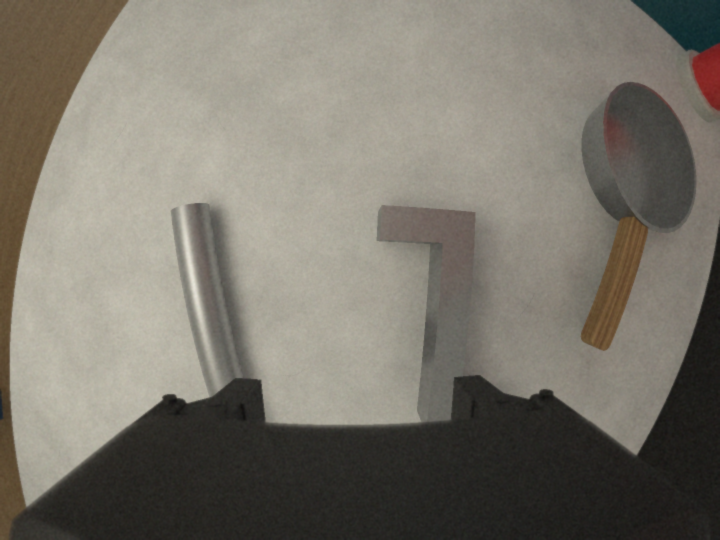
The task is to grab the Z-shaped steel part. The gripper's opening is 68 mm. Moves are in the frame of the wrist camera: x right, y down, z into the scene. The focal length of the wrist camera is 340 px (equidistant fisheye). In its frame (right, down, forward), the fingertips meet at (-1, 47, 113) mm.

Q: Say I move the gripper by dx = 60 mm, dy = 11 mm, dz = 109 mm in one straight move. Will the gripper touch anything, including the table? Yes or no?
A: No

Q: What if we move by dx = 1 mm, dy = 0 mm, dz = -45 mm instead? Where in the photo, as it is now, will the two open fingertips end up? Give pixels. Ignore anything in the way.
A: (221, 465) and (501, 460)

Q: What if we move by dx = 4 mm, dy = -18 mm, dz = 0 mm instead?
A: (272, 353) and (467, 349)

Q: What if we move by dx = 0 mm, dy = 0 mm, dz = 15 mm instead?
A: (273, 387) and (442, 385)

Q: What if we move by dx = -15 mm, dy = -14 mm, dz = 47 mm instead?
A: (259, 337) and (398, 337)
